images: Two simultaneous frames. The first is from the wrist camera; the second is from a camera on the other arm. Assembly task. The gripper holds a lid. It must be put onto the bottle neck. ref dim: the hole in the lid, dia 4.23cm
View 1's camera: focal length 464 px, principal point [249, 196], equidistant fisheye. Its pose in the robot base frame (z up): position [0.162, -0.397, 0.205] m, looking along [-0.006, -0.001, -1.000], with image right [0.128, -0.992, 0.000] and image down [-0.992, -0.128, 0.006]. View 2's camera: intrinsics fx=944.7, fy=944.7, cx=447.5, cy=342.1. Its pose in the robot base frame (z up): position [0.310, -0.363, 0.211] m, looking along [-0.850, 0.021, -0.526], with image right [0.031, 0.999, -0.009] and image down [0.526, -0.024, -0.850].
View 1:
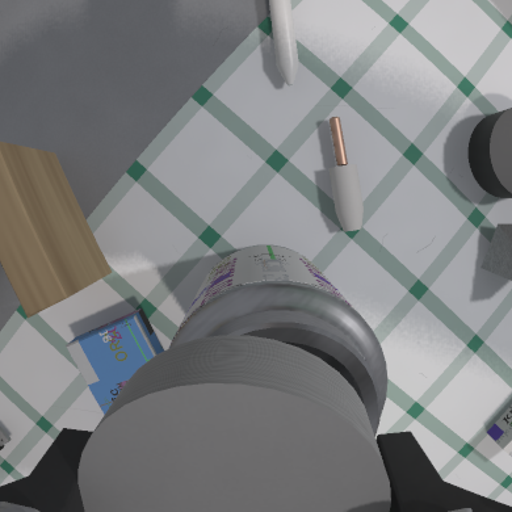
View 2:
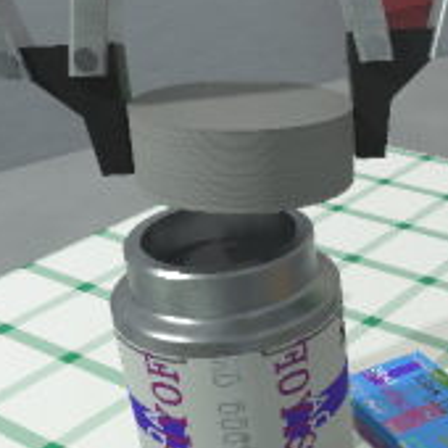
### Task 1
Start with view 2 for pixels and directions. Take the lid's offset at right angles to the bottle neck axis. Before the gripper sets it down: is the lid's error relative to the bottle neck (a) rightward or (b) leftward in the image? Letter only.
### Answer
a
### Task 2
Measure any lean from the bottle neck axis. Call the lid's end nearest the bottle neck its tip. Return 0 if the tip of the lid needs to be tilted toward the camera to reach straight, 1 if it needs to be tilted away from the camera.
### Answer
1
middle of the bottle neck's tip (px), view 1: [279, 421]
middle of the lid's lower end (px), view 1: [239, 452]
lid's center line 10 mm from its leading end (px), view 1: [234, 489]
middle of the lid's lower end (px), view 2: [247, 179]
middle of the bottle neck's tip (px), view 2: [219, 232]
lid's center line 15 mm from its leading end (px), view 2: [243, 109]
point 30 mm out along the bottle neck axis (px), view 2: [199, 97]
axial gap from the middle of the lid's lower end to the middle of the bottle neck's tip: 12 mm
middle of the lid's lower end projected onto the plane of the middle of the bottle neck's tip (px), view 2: [254, 229]
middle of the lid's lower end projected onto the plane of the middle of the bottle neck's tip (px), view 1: [240, 421]
